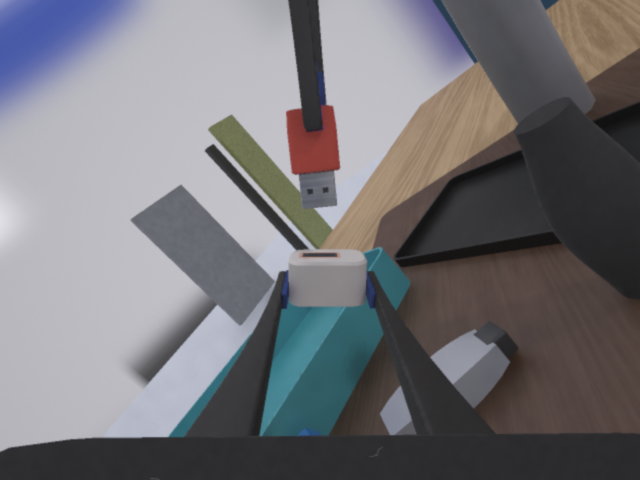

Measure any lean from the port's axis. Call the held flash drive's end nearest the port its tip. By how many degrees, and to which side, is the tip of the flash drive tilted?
6° to the right
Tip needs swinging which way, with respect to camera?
Away from the camera.
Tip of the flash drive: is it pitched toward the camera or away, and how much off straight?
Toward, 6°
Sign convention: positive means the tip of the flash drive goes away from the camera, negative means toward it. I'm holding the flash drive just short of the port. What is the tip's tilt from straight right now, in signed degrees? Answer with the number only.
-6
